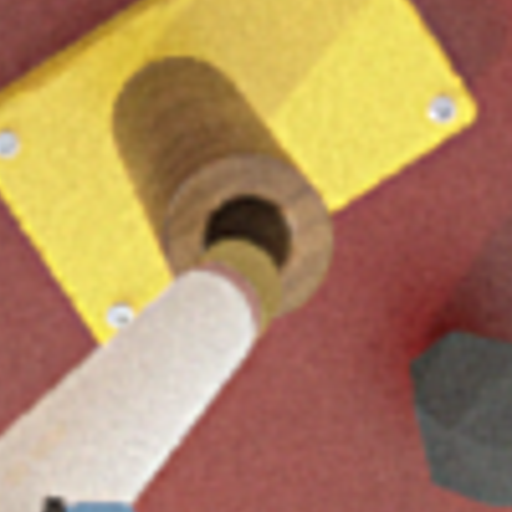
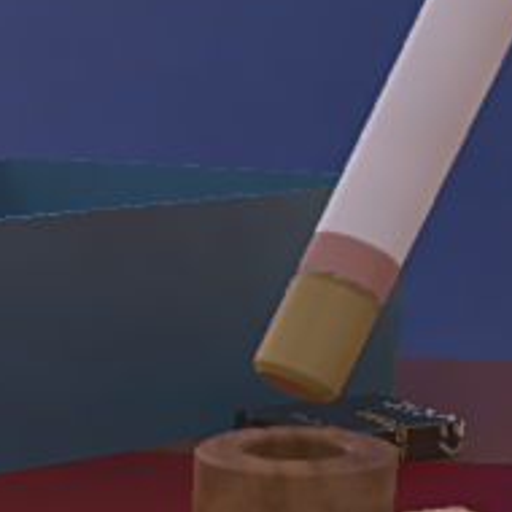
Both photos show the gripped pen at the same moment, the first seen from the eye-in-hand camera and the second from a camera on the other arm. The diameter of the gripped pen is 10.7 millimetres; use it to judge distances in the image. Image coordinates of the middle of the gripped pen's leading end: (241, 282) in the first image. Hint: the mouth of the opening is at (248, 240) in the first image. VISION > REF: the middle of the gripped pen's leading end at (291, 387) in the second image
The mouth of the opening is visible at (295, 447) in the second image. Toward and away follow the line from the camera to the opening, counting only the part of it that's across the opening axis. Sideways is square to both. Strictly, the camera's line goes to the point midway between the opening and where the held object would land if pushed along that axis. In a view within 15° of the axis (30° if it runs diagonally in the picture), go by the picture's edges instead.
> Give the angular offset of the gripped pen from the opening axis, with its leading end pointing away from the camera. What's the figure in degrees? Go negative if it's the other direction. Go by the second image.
-22
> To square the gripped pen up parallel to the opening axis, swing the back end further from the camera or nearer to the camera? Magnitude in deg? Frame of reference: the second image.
nearer, 22 degrees
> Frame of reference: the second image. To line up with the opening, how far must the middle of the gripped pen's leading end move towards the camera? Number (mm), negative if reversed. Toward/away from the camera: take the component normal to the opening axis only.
3.6
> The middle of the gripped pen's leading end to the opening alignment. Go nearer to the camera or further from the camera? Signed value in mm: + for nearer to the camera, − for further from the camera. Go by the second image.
3.6
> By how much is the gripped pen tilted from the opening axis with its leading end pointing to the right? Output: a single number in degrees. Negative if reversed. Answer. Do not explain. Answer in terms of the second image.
-22
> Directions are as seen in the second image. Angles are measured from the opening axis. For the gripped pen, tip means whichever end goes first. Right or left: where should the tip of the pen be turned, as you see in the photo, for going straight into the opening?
right
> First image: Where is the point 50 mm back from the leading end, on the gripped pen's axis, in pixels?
(113, 420)
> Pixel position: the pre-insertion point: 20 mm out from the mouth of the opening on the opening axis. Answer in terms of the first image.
(295, 319)
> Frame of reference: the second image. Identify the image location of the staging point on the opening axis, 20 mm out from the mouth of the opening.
(308, 270)
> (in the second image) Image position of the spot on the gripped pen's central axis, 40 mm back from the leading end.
(450, 58)
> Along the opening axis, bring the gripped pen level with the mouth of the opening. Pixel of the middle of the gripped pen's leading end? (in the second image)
(287, 440)
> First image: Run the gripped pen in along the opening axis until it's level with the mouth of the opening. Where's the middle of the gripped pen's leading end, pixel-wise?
(228, 258)
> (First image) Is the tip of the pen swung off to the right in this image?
Yes.
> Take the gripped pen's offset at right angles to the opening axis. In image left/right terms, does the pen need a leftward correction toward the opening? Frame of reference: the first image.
No
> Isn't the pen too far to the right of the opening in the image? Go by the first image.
No
